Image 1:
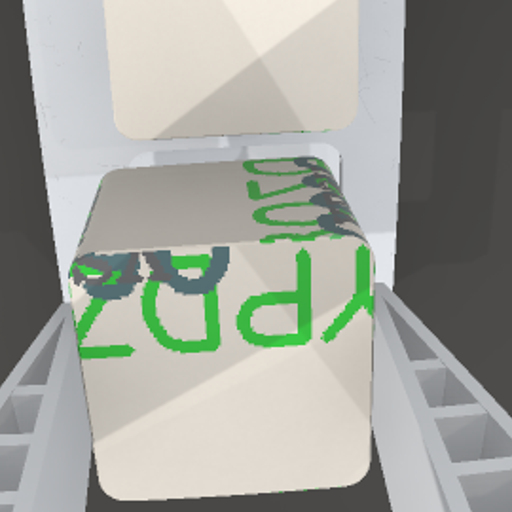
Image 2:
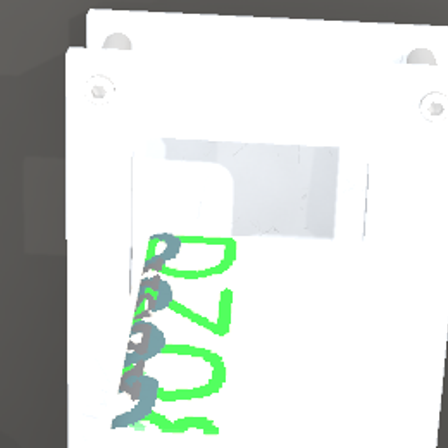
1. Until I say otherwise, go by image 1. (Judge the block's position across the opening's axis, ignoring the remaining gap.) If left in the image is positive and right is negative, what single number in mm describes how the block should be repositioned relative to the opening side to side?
-3.5 mm
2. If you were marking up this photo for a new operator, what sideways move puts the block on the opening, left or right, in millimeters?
Right, 3.5 mm
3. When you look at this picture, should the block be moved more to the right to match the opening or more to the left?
right
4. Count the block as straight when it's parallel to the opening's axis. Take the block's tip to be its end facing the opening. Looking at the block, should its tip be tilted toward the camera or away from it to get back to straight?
toward
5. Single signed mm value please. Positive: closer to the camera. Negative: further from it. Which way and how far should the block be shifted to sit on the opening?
-4.5
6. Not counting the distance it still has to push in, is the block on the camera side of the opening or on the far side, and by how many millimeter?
On the camera side, 4.5 mm.
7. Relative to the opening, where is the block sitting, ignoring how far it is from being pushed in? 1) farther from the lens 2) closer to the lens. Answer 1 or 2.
2
